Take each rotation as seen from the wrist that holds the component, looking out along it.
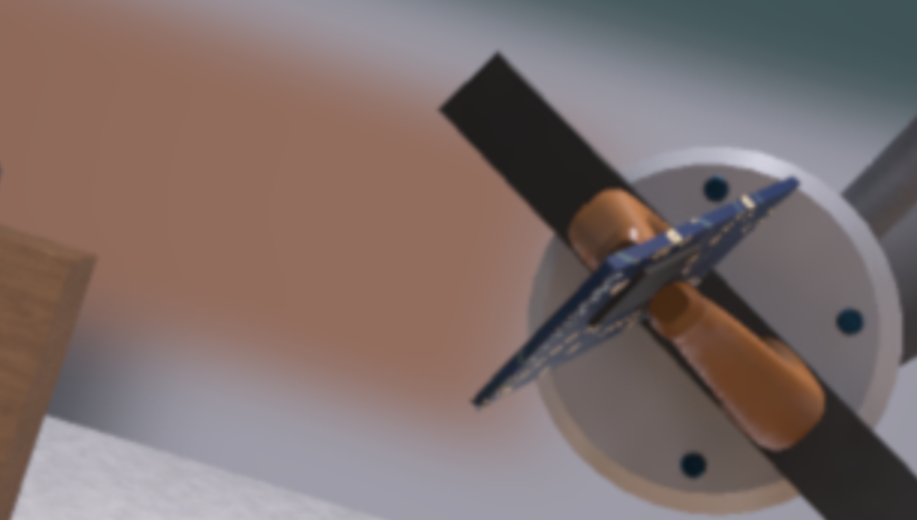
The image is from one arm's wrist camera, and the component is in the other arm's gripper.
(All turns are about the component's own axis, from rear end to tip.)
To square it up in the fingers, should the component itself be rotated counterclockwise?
No
